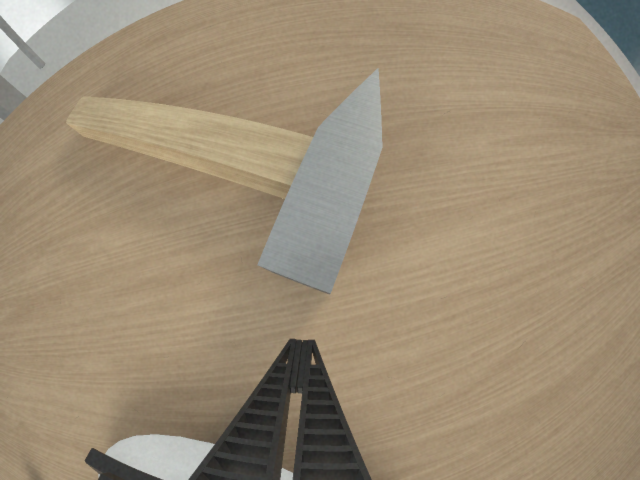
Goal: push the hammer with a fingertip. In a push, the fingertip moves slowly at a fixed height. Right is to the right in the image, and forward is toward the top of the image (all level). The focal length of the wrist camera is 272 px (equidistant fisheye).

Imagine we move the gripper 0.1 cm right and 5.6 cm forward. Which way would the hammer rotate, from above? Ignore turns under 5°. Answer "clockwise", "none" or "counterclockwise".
none

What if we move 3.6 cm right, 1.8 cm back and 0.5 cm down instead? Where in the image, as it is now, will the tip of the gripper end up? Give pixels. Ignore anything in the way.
[382, 378]

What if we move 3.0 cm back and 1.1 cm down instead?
[304, 399]
